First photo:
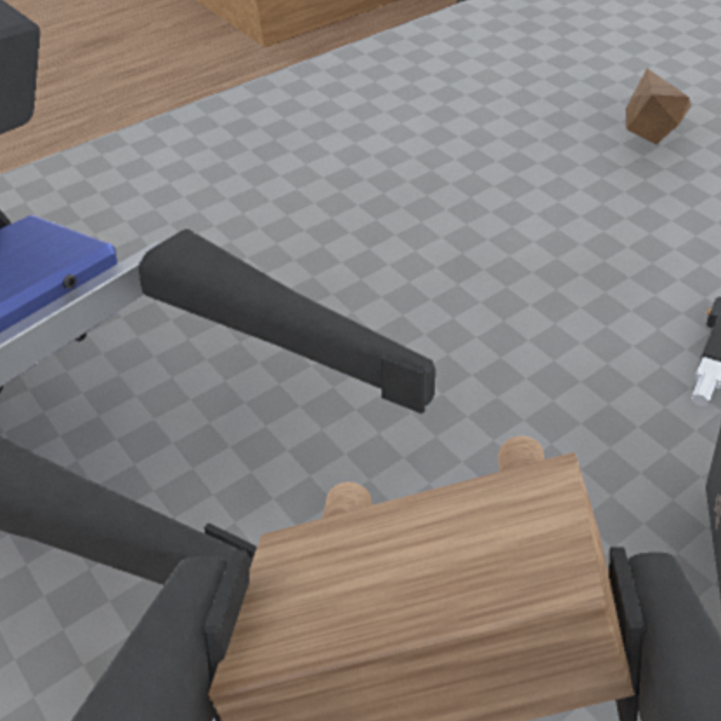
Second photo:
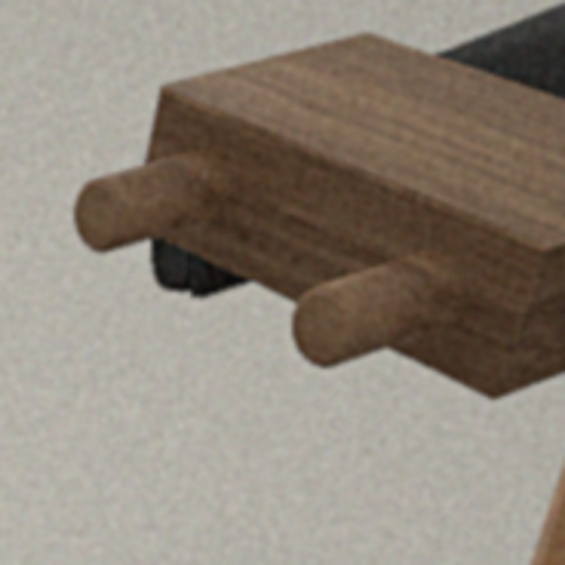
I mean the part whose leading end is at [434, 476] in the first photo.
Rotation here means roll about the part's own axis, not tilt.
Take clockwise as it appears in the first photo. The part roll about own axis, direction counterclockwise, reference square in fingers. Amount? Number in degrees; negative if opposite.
16

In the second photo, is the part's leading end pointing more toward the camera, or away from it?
toward

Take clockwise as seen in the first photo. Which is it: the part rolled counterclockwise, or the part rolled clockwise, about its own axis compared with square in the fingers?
counterclockwise
